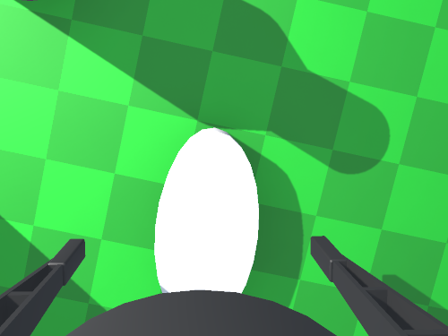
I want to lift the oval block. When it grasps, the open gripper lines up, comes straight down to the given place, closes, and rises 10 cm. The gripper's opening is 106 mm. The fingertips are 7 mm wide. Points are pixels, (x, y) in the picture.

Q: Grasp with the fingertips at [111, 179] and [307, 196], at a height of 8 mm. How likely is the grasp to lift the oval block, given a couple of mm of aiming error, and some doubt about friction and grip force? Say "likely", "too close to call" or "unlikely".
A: likely
